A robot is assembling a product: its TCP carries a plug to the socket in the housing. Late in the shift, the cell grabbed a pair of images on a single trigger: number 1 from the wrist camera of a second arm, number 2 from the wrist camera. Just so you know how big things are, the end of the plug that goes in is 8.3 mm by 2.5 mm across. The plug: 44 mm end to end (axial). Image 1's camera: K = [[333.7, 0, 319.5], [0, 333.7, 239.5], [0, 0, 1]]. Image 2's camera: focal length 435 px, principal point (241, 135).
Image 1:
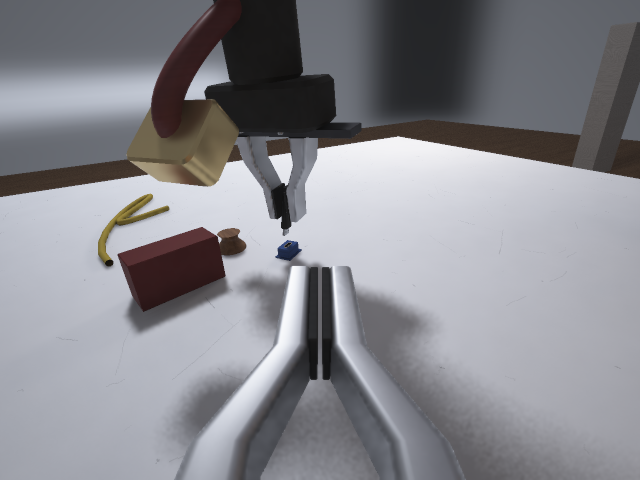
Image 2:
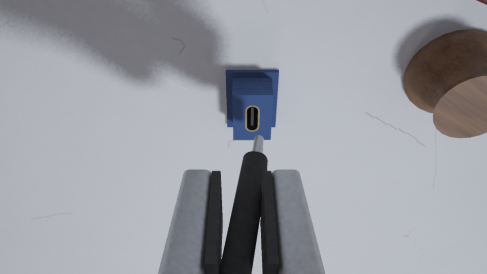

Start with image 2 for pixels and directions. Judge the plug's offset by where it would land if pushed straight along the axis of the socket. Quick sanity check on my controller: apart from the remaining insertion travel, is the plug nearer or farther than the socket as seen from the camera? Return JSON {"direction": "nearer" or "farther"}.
{"direction": "farther"}

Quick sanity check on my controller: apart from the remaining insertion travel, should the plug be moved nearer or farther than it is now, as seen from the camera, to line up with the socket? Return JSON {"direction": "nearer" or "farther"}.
{"direction": "nearer"}

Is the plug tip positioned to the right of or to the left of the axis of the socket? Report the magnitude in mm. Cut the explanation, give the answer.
1.6 mm right

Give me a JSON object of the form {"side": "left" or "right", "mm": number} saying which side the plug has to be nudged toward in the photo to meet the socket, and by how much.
{"side": "left", "mm": 1.6}

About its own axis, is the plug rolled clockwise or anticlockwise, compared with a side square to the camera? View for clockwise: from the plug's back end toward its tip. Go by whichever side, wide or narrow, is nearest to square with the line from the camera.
Anticlockwise

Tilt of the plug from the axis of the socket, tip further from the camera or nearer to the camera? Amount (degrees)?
1.0° nearer

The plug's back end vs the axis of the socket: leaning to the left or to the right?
Left

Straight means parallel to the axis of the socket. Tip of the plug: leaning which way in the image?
Right
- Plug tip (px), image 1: (285, 234)
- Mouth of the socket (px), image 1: (287, 244)
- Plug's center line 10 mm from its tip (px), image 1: (286, 223)
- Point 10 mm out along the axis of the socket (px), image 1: (286, 234)
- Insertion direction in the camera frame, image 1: [0.05, 0.90, 0.44]
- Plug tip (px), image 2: (258, 145)
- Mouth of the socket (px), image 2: (252, 118)
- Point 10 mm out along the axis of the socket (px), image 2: (253, 142)
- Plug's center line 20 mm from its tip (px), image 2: (248, 204)
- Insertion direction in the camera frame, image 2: [0.00, -0.68, 0.73]
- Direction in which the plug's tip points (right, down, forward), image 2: [0.16, -0.69, 0.70]
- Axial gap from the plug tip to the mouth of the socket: 10.0 mm
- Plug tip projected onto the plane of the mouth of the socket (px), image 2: (257, 121)
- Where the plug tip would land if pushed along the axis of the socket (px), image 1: (286, 244)
